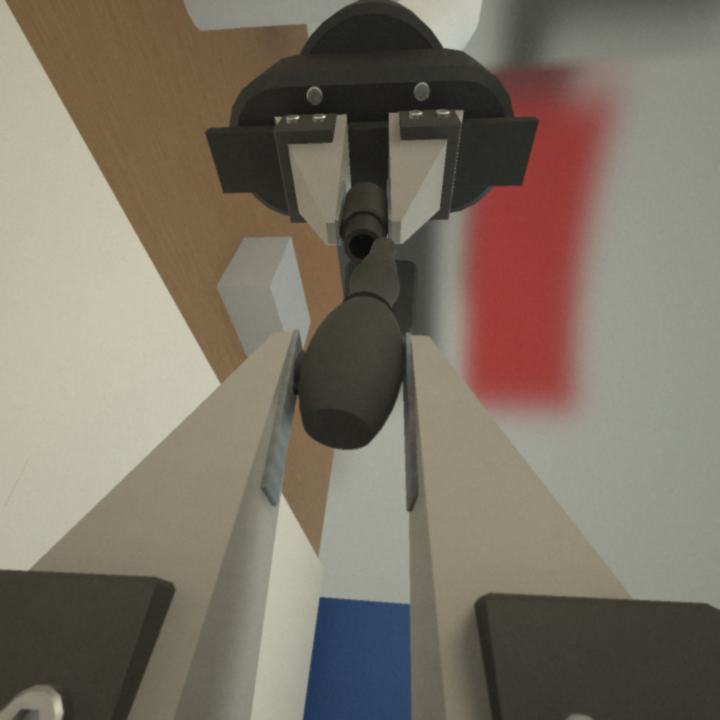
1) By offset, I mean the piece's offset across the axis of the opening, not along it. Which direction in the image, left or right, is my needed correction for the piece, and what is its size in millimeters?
Left, 5.0 mm
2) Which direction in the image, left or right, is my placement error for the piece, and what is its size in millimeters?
Right, 5.0 mm
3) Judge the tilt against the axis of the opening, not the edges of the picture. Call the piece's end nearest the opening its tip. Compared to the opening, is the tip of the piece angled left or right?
Right.
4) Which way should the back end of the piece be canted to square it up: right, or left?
It should be canted right.
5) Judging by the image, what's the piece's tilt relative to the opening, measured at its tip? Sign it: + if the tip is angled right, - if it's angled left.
7.5°
